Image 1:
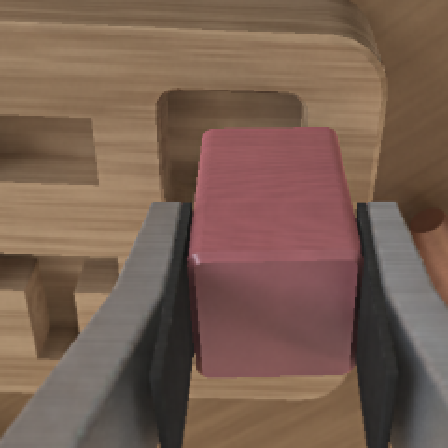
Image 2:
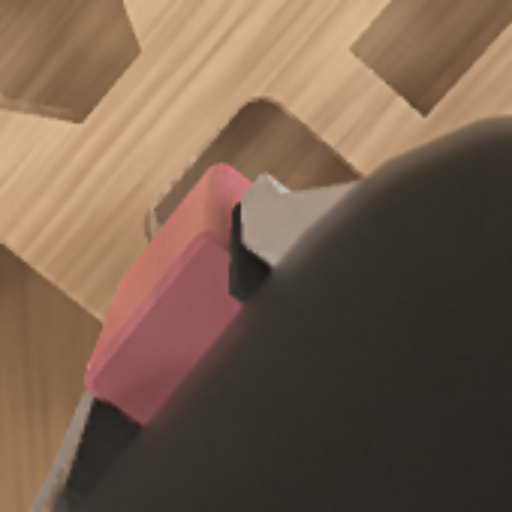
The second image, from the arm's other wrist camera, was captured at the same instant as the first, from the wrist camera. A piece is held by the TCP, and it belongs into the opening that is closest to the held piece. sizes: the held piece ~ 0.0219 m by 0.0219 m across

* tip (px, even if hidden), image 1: [269, 182]
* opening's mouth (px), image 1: [231, 157]
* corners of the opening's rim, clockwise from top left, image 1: [158, 90], [306, 96], [297, 217], [164, 212]
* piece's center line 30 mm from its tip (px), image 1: [275, 301]
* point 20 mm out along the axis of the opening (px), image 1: [225, 223]
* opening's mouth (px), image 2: [267, 219]
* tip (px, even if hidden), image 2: [233, 271]
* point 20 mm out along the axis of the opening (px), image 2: [270, 257]
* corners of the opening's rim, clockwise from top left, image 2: [257, 89], [396, 209], [276, 342], [137, 228]
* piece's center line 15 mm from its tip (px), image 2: [230, 309]
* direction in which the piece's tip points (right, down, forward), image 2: [-0.01, -0.27, 0.96]
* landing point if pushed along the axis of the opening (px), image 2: [233, 255]
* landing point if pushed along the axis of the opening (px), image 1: [270, 159]

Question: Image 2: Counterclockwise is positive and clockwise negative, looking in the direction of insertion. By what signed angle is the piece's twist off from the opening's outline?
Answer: +2.4°

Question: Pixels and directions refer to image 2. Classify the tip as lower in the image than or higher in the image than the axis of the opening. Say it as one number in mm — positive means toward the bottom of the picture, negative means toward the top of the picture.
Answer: 5.1

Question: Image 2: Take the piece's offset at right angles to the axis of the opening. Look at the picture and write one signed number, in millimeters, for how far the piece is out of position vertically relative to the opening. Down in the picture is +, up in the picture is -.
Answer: +5.1 mm

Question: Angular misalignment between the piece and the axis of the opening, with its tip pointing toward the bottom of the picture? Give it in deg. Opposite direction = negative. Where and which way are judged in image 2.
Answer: -1.5

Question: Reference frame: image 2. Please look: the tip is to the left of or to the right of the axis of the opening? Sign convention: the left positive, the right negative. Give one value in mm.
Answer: 4.5

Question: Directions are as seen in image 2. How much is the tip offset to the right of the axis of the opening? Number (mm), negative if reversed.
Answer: -4.5

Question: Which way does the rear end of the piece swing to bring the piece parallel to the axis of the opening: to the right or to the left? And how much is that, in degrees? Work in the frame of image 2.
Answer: right, 0.7 degrees

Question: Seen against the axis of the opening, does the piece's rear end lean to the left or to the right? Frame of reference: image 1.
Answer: right

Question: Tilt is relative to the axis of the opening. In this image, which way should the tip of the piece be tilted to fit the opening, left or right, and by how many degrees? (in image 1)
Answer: Right, 1.6 degrees
